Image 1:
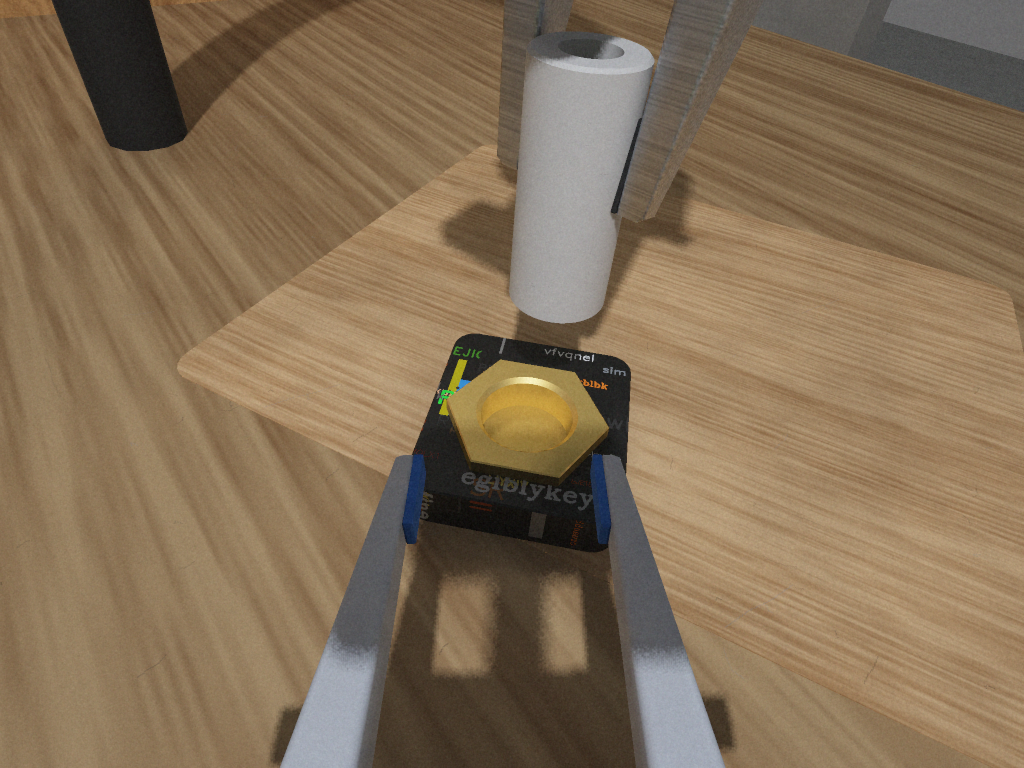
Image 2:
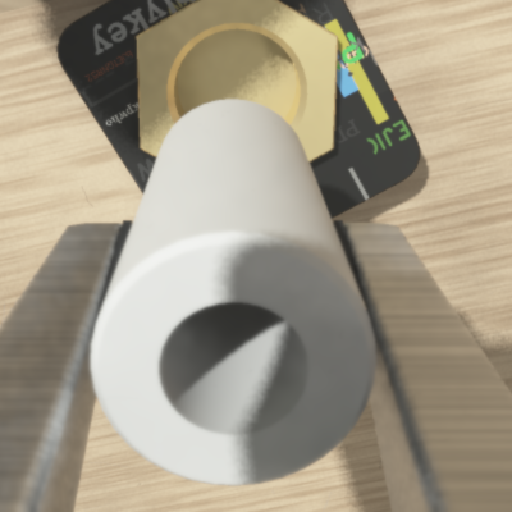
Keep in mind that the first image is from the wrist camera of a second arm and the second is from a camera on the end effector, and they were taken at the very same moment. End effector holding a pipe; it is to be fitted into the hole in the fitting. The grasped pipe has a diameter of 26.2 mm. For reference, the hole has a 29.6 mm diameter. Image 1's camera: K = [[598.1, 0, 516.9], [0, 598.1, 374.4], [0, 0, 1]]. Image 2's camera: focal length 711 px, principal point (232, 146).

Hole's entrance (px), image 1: (527, 412)
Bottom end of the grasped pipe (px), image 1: (556, 293)
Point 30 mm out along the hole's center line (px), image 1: (535, 341)
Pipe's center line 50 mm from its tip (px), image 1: (583, 103)
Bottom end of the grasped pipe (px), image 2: (232, 173)
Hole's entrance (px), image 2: (237, 93)
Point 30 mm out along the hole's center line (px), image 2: (238, 123)
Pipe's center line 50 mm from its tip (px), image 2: (233, 312)
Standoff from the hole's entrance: 0.0447 m
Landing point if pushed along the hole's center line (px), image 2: (232, 117)
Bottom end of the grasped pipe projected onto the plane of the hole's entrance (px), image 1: (540, 405)

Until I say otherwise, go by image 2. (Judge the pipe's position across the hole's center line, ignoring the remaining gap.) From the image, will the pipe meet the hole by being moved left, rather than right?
No

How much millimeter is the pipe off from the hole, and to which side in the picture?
1.1 mm to the left

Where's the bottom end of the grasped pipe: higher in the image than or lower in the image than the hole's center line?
Lower

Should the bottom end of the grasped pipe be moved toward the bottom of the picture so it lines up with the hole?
No

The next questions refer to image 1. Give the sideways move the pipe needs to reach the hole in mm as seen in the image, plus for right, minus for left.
-4.0 mm

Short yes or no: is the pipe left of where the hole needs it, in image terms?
No
